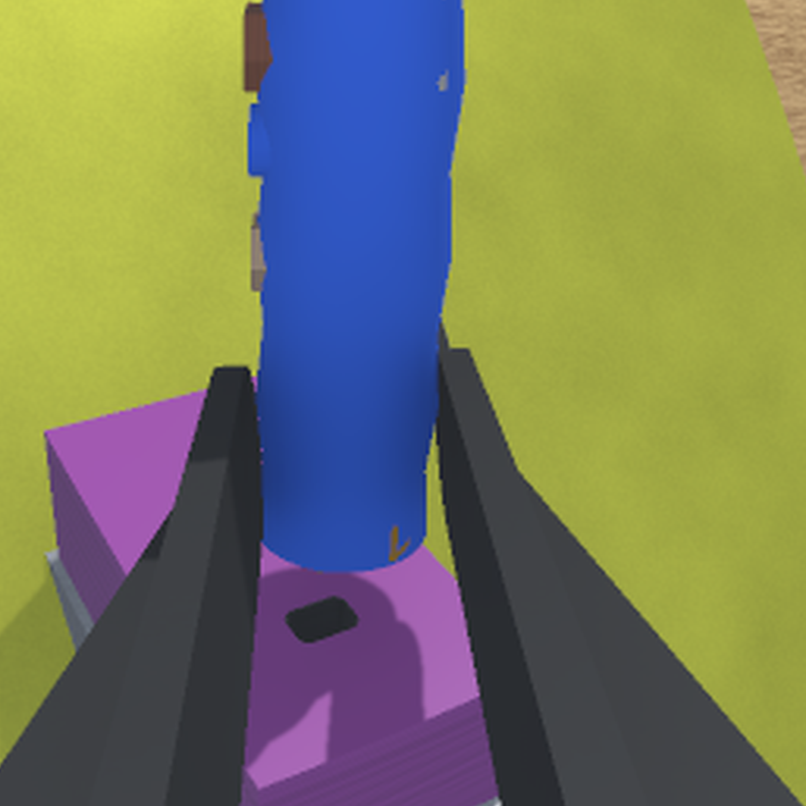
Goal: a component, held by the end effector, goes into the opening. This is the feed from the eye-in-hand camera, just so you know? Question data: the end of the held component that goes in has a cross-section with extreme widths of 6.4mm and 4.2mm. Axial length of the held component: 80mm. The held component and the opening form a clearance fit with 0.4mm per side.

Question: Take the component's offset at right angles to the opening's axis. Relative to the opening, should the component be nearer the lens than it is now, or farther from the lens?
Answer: Nearer
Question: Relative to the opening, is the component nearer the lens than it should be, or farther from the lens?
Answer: Farther
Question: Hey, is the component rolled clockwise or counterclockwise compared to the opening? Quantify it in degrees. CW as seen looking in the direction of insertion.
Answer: clockwise, 29 degrees
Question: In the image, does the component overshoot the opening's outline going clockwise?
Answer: Yes.
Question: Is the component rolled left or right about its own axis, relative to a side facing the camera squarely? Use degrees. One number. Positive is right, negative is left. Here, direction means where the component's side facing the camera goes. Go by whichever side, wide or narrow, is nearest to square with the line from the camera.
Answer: +3
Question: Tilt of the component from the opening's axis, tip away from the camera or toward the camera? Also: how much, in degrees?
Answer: toward, 2 degrees
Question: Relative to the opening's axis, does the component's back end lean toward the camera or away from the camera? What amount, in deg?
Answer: away, 2 degrees
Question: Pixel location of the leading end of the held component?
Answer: [339, 560]
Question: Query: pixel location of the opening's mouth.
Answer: [321, 619]
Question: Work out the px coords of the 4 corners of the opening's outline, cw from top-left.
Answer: [281, 615], [338, 594], [362, 623], [303, 645]
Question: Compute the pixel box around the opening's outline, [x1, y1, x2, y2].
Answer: [281, 594, 362, 645]
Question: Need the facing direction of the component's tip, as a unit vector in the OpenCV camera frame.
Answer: [-0.02, 0.90, 0.44]
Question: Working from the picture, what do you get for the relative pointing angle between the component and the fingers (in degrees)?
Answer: 79 degrees
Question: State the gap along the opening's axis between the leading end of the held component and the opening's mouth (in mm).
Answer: 5.1 mm
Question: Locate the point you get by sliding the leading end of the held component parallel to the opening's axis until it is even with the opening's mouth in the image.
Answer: [337, 592]
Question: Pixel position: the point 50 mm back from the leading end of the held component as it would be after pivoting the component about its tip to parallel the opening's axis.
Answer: [370, 133]
